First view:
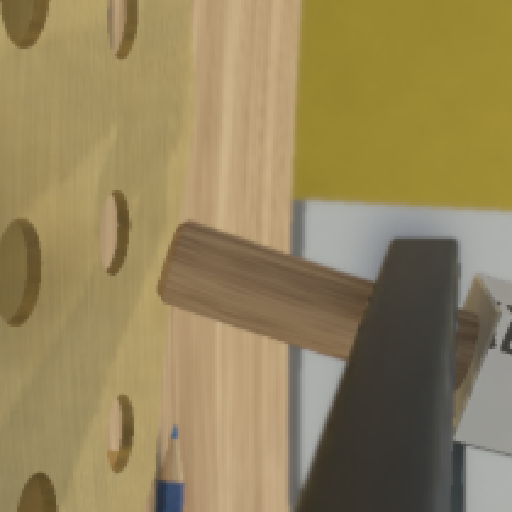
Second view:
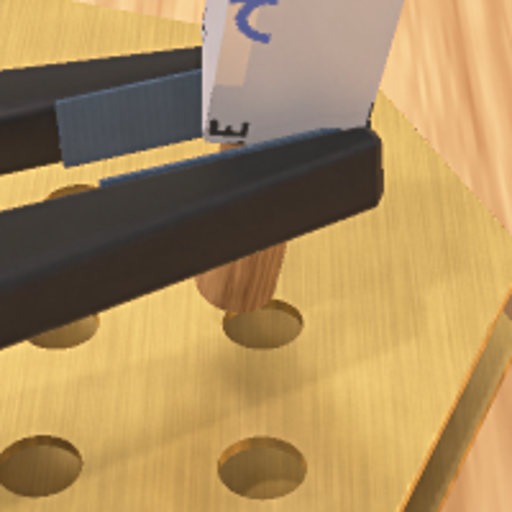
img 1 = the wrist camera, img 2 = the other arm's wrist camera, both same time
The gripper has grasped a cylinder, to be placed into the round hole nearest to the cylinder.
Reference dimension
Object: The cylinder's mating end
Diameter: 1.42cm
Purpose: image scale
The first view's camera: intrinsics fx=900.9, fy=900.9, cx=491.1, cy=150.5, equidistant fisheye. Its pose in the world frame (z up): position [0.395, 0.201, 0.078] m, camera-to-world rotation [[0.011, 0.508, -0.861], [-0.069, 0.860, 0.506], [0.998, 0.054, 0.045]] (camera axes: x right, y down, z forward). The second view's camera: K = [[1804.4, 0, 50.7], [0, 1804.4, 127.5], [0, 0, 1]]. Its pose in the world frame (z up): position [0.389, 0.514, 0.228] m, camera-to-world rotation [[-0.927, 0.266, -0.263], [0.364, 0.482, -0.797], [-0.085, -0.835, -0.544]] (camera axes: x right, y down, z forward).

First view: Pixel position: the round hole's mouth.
[115, 232]
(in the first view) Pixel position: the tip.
[168, 258]
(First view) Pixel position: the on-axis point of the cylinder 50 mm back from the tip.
[455, 350]
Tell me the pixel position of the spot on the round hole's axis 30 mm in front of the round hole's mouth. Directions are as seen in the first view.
[286, 245]
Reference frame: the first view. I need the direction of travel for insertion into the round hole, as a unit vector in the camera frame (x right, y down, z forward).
[-1.00, -0.05, -0.04]
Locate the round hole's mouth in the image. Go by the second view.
[262, 323]
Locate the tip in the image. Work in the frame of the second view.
[234, 283]
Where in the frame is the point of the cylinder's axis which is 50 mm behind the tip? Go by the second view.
[276, 96]
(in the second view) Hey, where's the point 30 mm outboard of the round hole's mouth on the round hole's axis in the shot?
[258, 185]
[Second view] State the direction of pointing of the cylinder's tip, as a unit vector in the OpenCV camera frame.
[-0.05, 0.64, 0.77]
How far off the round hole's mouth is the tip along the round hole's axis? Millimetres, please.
11.1 mm
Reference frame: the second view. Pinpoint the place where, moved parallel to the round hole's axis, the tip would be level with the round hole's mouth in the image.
[236, 333]
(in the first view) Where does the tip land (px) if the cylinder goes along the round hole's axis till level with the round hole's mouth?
[105, 253]
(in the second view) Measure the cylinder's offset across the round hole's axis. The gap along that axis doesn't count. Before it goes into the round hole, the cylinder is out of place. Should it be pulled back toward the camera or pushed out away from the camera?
Pushed out
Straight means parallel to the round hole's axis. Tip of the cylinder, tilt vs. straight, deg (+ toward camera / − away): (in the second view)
-17°
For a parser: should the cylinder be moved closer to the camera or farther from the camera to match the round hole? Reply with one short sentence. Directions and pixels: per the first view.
It should be moved farther from the camera.
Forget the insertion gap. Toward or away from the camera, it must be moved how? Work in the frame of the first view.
Away from the camera
